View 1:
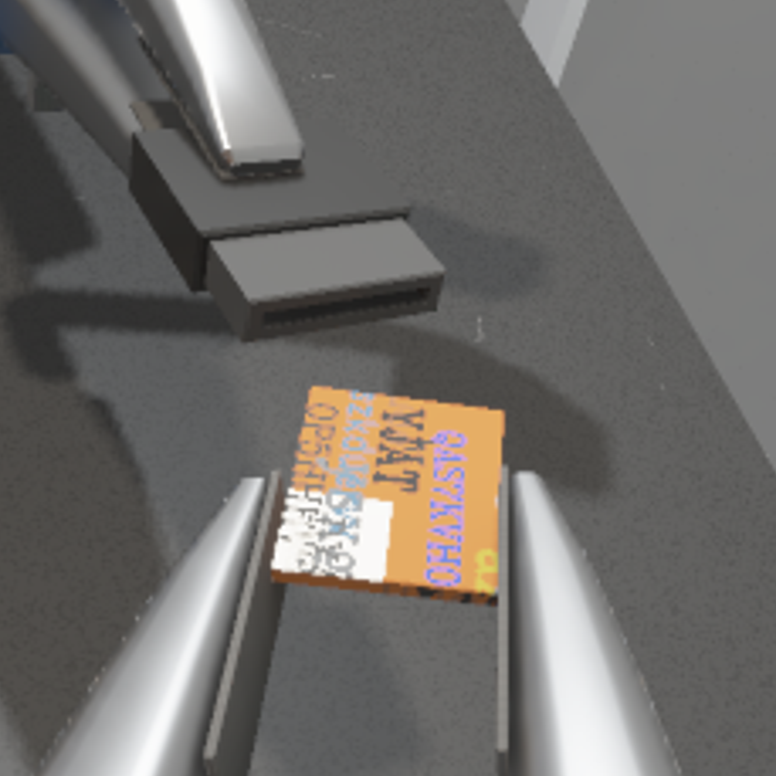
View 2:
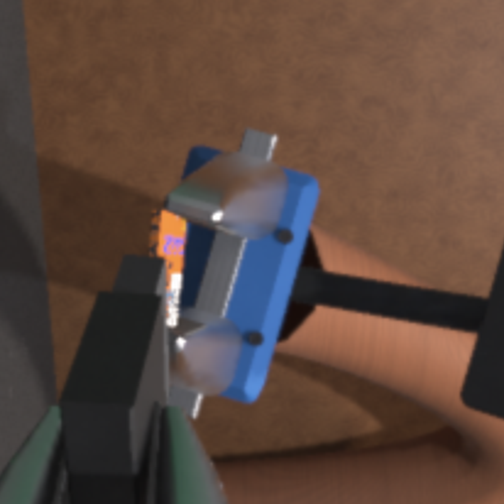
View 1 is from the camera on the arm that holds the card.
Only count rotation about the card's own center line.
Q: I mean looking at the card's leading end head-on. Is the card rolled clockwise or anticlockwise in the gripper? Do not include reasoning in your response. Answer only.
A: Anticlockwise
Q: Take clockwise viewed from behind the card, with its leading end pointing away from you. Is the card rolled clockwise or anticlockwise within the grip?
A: Clockwise
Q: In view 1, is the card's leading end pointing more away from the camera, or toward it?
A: Away
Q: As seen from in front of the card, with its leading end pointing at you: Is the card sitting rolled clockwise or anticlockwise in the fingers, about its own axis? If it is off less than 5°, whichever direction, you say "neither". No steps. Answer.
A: Anticlockwise
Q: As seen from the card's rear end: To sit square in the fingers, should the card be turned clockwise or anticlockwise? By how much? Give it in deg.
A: 10° anticlockwise
